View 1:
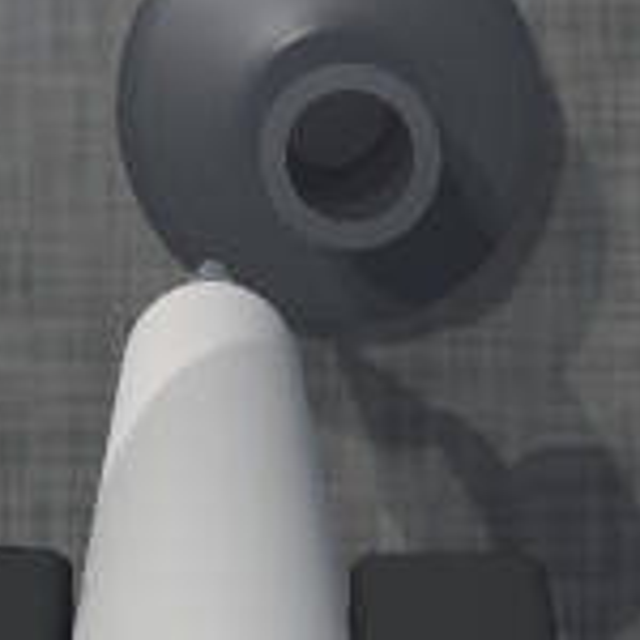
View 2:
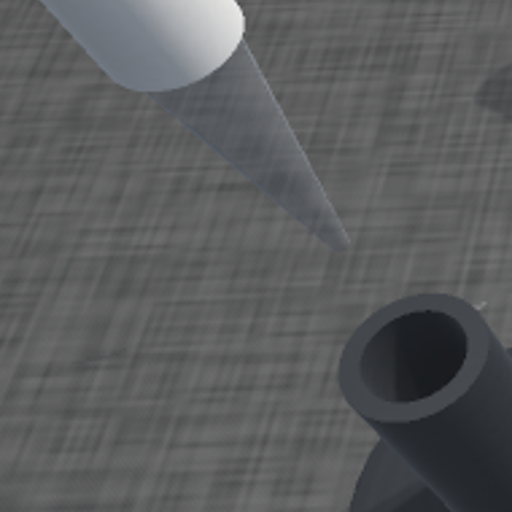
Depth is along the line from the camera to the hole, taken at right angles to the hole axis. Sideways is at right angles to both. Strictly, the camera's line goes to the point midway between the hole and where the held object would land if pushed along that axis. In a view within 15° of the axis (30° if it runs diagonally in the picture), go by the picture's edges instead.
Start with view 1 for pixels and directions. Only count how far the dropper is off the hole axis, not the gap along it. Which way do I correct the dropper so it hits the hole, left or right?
right
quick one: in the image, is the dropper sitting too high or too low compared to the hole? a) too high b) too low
b
